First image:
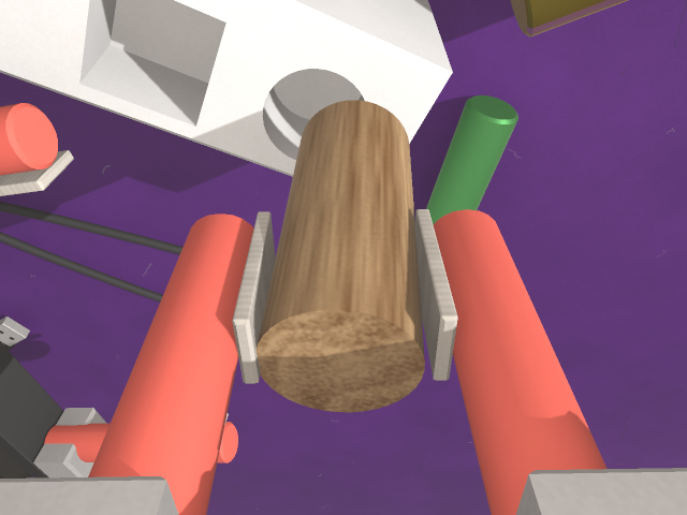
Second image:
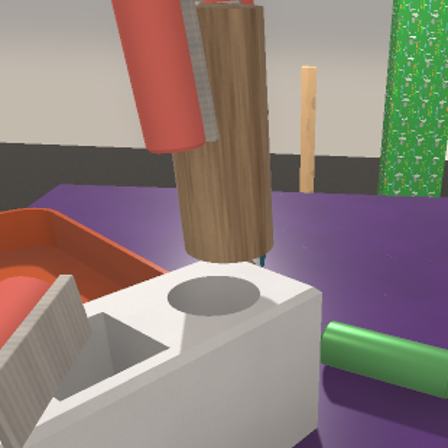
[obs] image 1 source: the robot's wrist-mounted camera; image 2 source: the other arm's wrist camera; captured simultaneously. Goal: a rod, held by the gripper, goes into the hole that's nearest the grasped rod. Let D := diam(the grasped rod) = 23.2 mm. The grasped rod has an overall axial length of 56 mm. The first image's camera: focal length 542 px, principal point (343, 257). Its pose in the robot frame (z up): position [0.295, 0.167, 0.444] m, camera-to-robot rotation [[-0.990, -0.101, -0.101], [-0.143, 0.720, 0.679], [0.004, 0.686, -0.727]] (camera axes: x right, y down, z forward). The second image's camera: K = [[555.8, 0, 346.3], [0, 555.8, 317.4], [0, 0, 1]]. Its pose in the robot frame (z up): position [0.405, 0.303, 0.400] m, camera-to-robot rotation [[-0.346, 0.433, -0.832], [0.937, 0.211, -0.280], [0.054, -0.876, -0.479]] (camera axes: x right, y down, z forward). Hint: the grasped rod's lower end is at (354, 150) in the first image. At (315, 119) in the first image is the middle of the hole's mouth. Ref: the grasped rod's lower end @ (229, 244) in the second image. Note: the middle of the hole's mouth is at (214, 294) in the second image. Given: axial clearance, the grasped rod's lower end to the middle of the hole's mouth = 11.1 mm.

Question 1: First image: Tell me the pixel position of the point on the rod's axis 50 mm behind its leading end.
(341, 334)
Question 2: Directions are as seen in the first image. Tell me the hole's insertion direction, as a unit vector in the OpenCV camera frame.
[0.00, -0.69, 0.73]
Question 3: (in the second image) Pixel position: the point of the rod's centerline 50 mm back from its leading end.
(211, 34)
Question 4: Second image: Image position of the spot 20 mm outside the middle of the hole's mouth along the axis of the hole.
(209, 221)
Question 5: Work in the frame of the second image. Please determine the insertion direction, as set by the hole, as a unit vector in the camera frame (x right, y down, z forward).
[-0.05, 0.88, 0.48]
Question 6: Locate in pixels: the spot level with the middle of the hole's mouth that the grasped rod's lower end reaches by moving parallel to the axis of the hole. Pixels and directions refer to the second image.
(231, 282)
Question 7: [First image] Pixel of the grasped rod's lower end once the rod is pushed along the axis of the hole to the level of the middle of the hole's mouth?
(353, 124)
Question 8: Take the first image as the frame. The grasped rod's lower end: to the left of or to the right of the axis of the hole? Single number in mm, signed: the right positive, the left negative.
9
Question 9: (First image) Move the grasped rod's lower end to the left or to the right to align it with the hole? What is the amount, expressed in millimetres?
Left, 9 mm
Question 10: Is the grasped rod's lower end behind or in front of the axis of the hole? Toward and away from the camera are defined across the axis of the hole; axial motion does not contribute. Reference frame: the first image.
Behind
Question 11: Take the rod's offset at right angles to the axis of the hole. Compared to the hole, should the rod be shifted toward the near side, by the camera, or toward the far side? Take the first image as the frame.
Toward the near side, 1 mm.
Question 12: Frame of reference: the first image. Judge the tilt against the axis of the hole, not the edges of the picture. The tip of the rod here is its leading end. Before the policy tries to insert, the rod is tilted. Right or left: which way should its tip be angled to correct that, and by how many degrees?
Left, 3 degrees
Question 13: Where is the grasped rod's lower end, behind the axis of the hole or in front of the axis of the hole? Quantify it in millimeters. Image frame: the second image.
Behind, 7 mm
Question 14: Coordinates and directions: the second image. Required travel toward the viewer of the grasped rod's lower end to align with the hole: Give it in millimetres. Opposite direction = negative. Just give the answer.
7
